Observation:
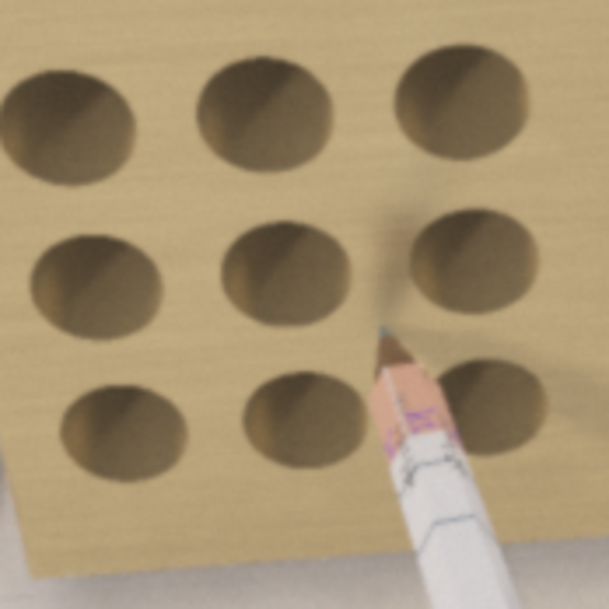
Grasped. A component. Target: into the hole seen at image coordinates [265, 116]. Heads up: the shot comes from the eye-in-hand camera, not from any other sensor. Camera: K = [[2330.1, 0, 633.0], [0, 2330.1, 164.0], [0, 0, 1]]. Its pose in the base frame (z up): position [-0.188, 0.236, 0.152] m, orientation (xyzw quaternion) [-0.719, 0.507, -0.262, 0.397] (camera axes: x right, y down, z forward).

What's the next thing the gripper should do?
Swing the component's tail end 9 degrees left and 10 degrees to the far side, pivoting on its leading end. Move the component 13.0 mm left and 25.8 mm to the near side. Then slide it straight in.
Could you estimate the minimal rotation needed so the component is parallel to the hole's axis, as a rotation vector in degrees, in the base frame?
[4, -8, -10]
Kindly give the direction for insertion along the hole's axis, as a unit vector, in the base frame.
[0.90, 0.43, 0.00]
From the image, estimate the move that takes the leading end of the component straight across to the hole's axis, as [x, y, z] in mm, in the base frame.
[-4.0, 8.5, 27.3]
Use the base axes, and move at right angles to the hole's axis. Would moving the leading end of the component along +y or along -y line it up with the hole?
+y
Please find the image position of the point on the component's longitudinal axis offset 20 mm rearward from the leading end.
[413, 419]
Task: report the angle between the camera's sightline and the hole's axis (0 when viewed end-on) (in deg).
32
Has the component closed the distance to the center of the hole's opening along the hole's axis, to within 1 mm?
yes
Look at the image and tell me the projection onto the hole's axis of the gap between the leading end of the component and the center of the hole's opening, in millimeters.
0.2
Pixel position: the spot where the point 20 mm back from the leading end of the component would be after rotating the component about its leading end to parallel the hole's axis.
[380, 449]
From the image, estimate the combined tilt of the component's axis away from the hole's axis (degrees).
13
